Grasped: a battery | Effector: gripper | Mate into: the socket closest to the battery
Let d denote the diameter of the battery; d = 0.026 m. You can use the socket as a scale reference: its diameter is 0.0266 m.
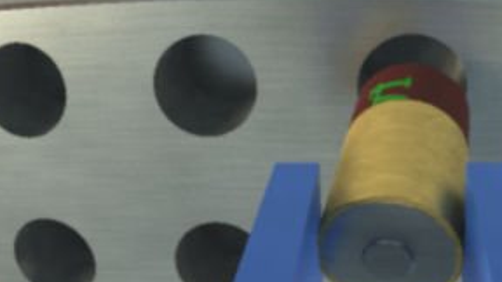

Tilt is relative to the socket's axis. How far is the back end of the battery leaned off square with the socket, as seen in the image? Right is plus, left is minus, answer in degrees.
-7°
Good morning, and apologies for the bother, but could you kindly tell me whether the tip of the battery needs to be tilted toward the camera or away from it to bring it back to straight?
Away
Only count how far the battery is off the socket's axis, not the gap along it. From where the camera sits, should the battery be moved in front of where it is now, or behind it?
in front
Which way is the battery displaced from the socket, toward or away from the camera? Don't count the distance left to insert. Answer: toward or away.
away
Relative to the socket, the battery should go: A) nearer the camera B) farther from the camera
A
